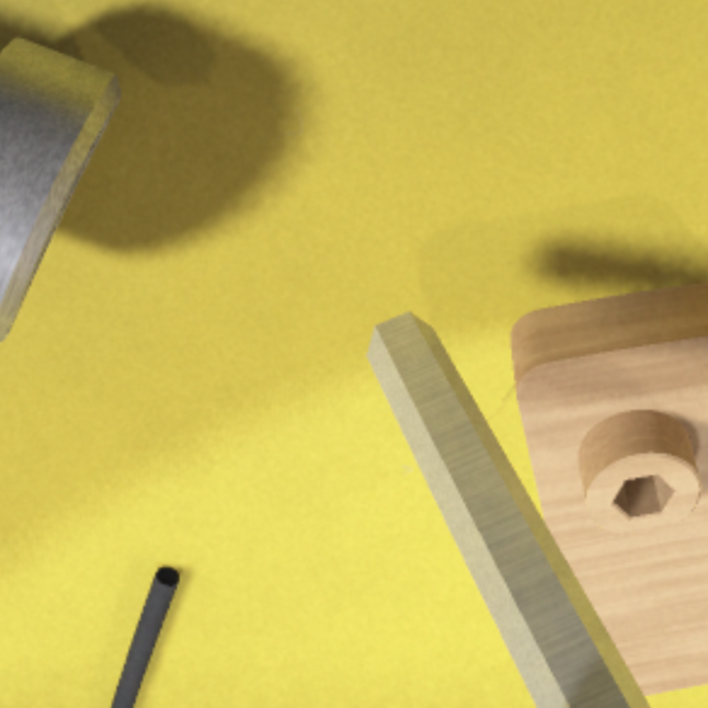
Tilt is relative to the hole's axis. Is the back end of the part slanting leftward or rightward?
It slants rightward.

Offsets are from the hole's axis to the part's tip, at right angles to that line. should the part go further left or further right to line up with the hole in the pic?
further right

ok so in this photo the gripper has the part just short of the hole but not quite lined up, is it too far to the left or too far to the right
too far to the left

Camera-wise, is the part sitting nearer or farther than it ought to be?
nearer

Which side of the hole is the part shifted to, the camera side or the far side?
The camera side, 32 mm.
